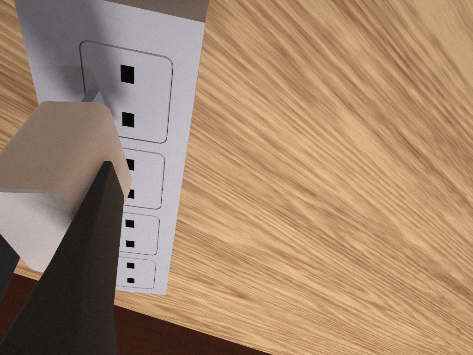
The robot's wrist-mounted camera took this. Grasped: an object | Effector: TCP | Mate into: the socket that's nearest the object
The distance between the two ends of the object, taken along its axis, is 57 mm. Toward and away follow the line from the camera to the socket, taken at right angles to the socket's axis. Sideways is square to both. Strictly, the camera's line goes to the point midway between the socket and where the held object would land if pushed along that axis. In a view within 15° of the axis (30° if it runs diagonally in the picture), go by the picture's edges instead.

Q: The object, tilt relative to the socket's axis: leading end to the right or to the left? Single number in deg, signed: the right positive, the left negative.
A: 1

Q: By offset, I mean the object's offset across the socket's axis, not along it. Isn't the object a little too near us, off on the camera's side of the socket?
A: No

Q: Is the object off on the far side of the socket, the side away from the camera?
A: Yes

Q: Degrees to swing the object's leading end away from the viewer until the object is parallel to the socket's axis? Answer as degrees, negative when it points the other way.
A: 1

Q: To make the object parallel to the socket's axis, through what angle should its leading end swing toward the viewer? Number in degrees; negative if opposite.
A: -1

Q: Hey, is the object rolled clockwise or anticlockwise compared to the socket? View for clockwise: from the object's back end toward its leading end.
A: Anticlockwise

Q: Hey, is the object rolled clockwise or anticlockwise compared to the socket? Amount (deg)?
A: 12 deg anticlockwise

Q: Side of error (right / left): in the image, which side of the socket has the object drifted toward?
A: Left
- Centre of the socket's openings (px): [127, 98]
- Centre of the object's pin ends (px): [105, 120]
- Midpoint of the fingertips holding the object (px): [74, 178]
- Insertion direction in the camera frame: [0.00, -0.71, 0.71]
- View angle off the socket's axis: 36 deg
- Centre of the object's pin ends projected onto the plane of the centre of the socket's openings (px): [112, 106]
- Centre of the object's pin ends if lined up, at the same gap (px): [121, 112]
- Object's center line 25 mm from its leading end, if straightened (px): [85, 161]
